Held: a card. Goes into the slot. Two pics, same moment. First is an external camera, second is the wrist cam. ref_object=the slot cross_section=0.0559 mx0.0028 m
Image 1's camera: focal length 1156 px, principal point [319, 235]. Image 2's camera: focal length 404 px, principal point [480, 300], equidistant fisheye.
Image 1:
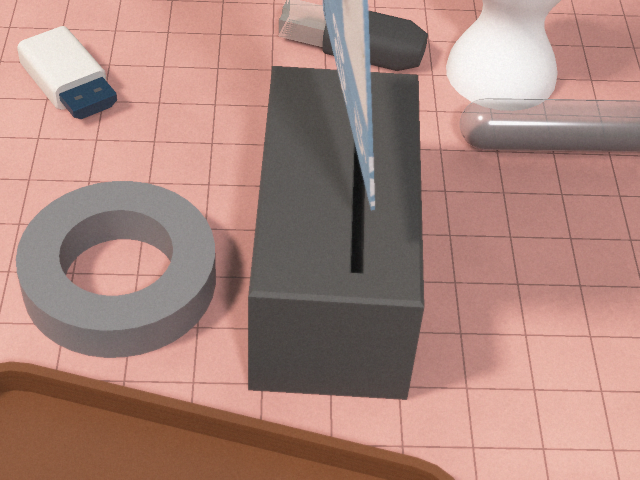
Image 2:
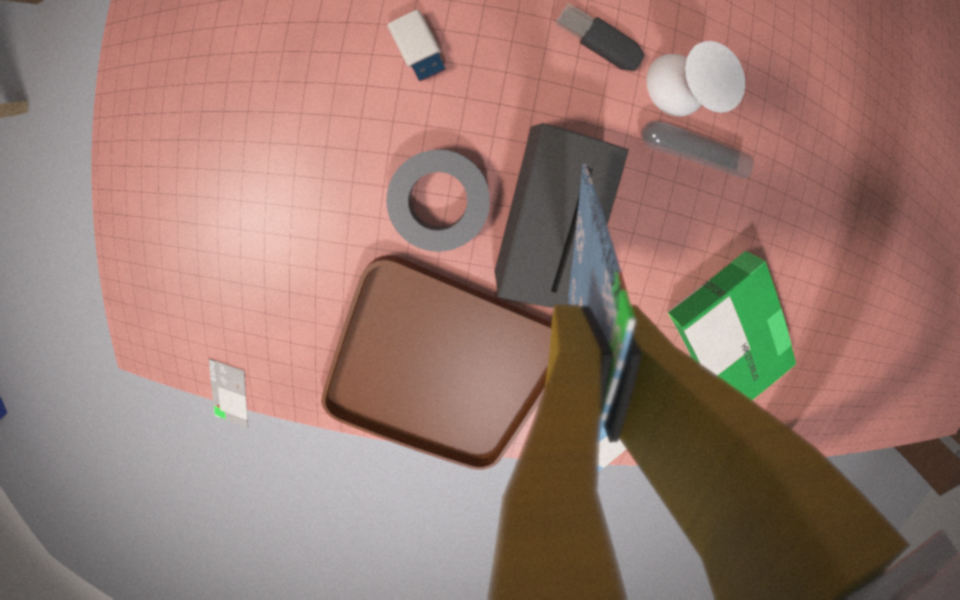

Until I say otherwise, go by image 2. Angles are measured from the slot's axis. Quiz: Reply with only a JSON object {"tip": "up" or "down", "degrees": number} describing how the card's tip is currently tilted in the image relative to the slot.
{"tip": "up", "degrees": 14}
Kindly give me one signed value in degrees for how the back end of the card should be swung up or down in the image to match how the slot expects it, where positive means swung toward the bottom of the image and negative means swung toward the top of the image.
-14°
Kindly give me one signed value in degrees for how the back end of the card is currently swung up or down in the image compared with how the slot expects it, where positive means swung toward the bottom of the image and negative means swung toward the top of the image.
+14°
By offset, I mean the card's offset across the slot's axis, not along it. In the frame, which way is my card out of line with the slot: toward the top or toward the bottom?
top
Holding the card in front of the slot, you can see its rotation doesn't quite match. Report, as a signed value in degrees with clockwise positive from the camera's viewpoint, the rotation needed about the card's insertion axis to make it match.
+13 degrees
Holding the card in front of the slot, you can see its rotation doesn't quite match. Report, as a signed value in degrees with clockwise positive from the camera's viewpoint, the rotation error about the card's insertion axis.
-13 degrees
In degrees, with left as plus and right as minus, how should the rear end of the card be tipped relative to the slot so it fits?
-9°
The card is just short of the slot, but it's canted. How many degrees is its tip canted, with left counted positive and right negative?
-9°
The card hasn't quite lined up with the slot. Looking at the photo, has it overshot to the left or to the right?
It has overshot to the left.
